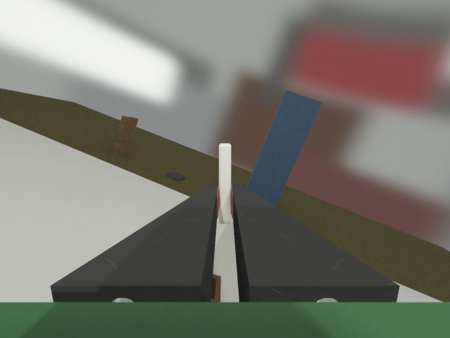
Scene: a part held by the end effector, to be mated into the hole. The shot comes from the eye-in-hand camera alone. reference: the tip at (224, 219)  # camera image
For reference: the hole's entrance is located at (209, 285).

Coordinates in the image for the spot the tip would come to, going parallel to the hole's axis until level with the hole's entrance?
(212, 251)

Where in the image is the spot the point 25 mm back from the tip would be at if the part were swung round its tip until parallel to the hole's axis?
(237, 187)

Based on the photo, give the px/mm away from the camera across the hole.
1.3

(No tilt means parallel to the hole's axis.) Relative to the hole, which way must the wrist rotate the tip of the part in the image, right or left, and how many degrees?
Left, 20 degrees

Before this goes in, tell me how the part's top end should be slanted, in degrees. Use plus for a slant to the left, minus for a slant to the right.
-20°

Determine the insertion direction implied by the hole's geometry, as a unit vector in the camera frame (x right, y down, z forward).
[-0.35, 0.92, 0.20]

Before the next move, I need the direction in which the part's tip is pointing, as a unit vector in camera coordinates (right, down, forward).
[0.00, 0.98, 0.20]

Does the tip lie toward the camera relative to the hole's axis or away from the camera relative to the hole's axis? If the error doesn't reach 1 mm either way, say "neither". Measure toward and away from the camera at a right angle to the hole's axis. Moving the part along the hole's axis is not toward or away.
Away

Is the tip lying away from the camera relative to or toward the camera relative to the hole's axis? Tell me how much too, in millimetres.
Away, 31 mm

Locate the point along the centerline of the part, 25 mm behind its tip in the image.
(224, 184)
